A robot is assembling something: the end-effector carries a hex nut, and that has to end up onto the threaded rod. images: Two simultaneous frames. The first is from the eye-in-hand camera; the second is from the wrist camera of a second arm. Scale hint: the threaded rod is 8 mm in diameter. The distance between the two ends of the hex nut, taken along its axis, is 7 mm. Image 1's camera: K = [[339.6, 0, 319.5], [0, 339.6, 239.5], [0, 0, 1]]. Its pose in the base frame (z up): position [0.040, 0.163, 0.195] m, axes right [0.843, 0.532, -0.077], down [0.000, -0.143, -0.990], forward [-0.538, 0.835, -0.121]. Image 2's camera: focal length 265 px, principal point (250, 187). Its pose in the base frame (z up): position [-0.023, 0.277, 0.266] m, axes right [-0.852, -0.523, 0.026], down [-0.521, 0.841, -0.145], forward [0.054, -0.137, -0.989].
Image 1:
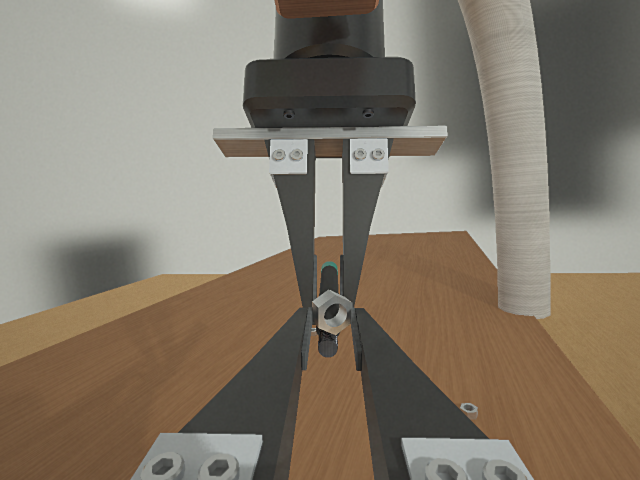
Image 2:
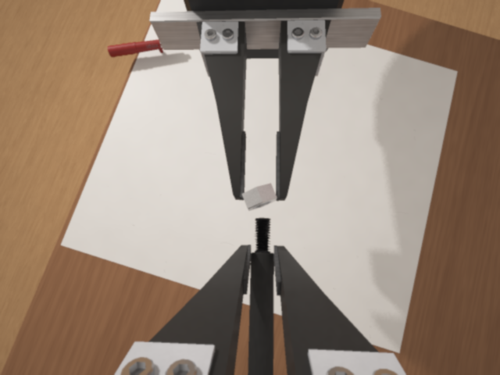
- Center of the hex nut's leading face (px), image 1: (328, 308)
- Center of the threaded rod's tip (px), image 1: (327, 349)
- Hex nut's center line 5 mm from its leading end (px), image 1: (333, 313)
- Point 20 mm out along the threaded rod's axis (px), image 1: (327, 380)
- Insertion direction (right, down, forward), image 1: [0.03, -0.21, 0.98]
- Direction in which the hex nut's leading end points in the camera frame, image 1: [-0.34, -0.16, 0.93]
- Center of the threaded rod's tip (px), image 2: (262, 218)
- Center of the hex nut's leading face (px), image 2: (262, 204)
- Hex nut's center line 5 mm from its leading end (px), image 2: (258, 194)
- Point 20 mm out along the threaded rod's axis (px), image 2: (263, 178)
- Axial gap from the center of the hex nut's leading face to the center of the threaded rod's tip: 0.0035 m
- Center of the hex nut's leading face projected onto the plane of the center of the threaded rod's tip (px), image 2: (262, 213)
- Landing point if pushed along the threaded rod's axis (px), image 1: (328, 304)
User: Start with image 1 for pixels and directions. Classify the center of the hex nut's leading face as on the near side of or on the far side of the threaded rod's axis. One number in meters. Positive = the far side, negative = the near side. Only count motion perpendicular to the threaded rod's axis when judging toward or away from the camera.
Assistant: -0.0184
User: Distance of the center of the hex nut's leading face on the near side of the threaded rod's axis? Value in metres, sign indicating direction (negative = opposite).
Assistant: +0.0184
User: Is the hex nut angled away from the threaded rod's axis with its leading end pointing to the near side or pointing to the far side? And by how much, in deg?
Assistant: 3 degrees to the far side
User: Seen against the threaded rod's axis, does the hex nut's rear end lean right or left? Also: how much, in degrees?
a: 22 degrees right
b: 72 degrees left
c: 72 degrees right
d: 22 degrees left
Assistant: a
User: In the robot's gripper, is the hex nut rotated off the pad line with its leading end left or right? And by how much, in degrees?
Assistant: 22 degrees left
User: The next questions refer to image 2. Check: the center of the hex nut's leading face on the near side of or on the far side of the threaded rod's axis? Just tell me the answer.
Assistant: Near side
